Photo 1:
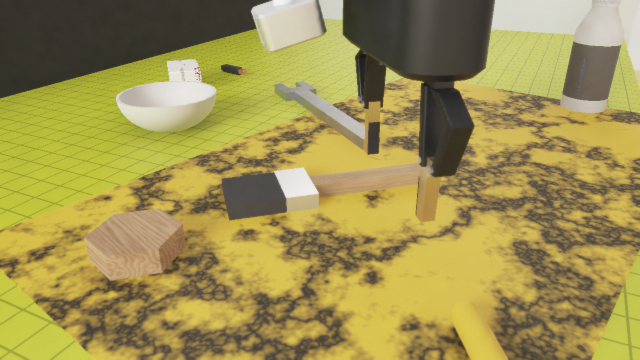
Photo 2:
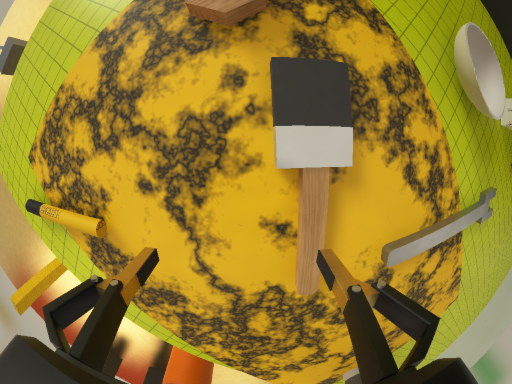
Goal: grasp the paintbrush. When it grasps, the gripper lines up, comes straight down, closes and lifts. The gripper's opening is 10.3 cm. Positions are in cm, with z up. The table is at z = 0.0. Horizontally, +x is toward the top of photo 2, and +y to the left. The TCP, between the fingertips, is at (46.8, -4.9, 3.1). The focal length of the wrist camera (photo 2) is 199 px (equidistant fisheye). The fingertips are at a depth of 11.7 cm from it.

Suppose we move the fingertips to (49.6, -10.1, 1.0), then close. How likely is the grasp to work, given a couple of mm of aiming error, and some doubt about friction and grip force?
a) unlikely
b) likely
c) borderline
c
